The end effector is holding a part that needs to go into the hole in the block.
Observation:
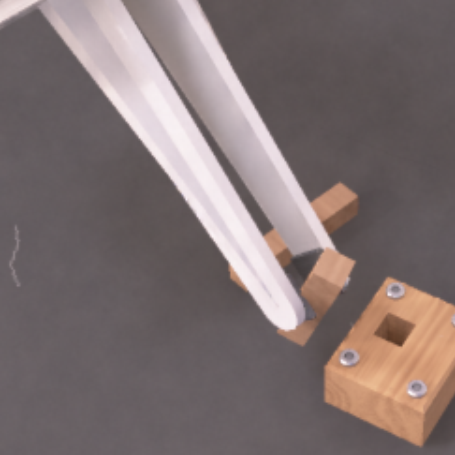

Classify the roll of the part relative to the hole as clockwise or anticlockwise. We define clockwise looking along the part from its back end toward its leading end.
anticlockwise

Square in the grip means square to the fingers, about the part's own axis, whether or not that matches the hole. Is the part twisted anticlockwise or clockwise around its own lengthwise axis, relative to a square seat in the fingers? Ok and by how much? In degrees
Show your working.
Across its leading end, its midline runs from (283, 320) to (309, 334)
Square in the fingers, that would run from (286, 316) to (306, 338)
So it's rolled about 21° anticlockwise
Final answer: anticlockwise, 21°

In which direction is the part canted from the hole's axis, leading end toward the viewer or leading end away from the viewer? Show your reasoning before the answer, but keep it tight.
Leading end at (296, 327)
50 mm back along its center line: (333, 268)
If it were straight, that would be at (292, 220)
The difference has a component of 39.3 px toward the viewer
At about 2.75 px/mm, that's 39.3 / 2.75 = 14.3 mm
Its back end leans asin(14.3 / 50) = 17° that way, so its leading end points away from the viewer
Final answer: away

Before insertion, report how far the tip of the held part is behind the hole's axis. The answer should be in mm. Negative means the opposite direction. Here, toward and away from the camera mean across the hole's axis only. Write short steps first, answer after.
Leading end at (296, 327), hole at (394, 329)
Gap along the axis ≈ 2.5 mm
Pushed straight in, it lands at (296, 332)
Its miss has a component of 3.2 px toward the viewer
Scale that way ≈ 2.59 px/mm
Offset = 3.2 / 2.59 = 1.2 mm
Final answer: -1.2

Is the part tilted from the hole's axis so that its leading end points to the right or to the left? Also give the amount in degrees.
left, 14°

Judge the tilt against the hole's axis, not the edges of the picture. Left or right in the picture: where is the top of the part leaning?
Right

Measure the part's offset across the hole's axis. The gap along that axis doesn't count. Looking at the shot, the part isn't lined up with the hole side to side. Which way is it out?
Left

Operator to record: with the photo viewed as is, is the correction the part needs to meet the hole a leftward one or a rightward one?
Rightward
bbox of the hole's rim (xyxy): [373, 312, 416, 347]
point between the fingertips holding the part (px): (316, 308)
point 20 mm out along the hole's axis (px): (396, 289)
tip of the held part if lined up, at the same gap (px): (395, 324)
